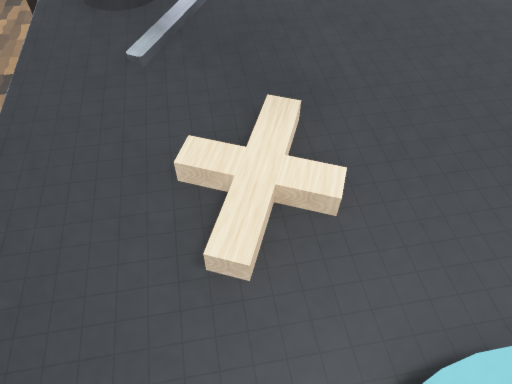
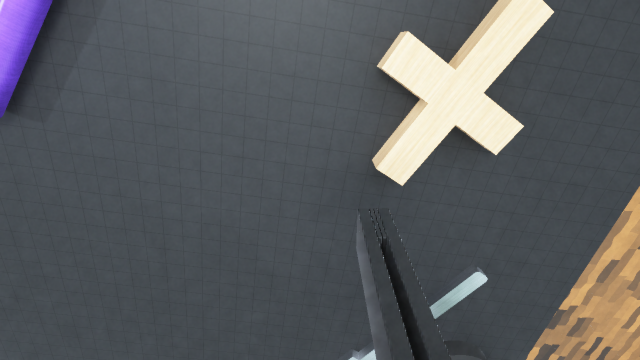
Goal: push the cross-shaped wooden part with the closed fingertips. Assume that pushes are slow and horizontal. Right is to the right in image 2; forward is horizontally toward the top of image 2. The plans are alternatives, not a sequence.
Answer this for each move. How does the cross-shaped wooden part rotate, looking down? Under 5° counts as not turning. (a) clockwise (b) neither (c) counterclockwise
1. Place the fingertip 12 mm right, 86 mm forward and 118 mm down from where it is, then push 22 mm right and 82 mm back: c
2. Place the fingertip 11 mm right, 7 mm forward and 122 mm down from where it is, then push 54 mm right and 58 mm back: c
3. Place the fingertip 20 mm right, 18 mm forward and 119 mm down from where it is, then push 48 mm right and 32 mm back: c
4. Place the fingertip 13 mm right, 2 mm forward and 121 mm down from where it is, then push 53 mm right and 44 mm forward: a
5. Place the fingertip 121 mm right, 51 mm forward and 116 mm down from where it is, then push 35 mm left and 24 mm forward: c
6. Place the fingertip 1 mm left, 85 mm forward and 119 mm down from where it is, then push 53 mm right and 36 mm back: b
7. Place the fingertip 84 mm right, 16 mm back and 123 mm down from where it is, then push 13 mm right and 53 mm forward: c
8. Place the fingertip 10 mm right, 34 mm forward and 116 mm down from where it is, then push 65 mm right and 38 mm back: c
